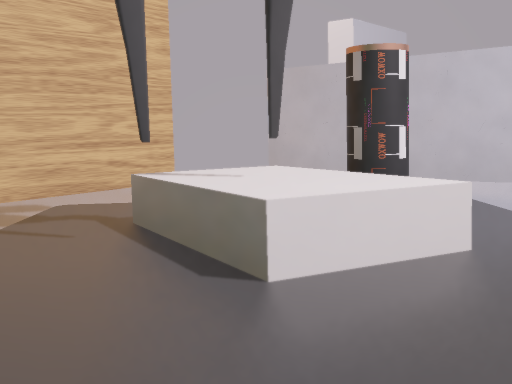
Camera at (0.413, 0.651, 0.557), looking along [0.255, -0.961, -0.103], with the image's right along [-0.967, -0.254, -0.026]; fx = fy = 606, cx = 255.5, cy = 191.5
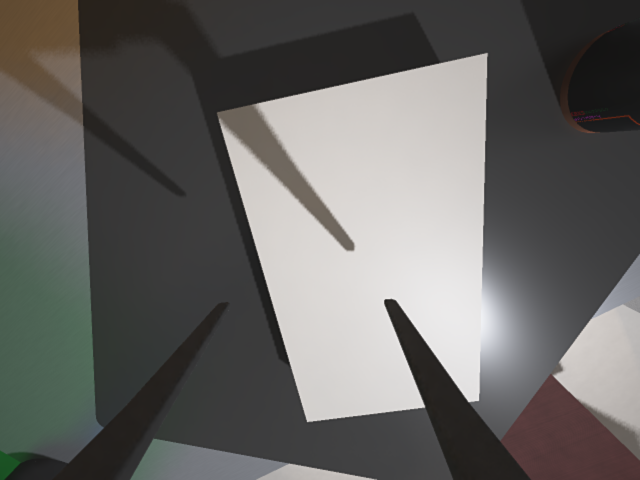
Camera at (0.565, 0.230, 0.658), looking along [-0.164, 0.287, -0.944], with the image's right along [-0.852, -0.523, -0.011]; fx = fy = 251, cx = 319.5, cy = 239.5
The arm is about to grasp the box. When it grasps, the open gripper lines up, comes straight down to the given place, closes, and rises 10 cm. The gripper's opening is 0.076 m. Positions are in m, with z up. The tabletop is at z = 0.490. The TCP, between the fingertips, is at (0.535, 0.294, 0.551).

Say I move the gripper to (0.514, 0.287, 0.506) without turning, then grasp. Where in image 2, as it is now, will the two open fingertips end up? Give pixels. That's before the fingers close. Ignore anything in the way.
(286, 273) and (400, 270)

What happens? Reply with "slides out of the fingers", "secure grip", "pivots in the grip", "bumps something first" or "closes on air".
bumps something first
